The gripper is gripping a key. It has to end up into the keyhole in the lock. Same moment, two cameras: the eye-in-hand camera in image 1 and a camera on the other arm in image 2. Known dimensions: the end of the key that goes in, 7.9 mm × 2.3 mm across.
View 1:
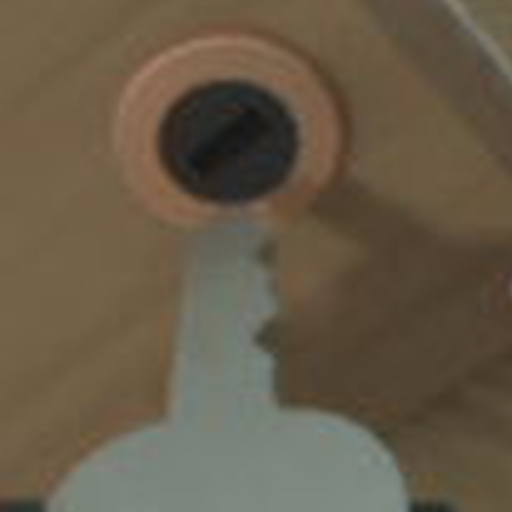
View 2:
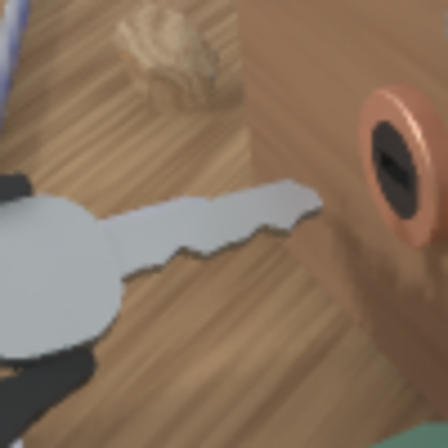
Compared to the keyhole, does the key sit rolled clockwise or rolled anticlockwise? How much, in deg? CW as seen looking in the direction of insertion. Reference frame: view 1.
31.5 degrees clockwise

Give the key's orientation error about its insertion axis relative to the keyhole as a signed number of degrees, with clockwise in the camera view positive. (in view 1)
31.5°

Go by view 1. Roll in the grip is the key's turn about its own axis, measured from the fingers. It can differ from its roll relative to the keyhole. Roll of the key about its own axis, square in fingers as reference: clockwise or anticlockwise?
Anticlockwise

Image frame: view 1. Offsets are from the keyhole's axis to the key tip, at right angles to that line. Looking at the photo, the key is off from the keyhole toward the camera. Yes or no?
No

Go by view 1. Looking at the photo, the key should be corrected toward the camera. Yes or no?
Yes

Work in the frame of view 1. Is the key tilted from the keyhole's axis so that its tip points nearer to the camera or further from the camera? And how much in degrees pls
1.9 degrees further

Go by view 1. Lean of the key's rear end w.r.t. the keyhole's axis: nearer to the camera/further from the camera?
Nearer

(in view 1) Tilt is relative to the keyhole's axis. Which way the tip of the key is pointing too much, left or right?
It points too much to the right.

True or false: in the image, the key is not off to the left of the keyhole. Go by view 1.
True
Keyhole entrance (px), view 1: [228, 143]
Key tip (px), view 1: [239, 215]
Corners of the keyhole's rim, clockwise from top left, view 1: [184, 158], [251, 106], [272, 128], [205, 179]
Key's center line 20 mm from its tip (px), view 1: [232, 353]
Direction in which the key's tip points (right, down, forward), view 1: [0.02, -0.39, 0.92]
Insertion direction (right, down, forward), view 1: [-0.01, -0.42, 0.91]
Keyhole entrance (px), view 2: [395, 170]
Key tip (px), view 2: [318, 203]
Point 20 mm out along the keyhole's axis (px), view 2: [257, 211]
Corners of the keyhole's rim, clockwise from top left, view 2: [379, 147], [409, 173], [410, 194], [380, 167]
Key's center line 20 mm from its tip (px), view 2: [175, 240]
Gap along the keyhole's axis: 11 mm
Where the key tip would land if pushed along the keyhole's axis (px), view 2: [395, 180]
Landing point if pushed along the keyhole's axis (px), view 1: [238, 153]
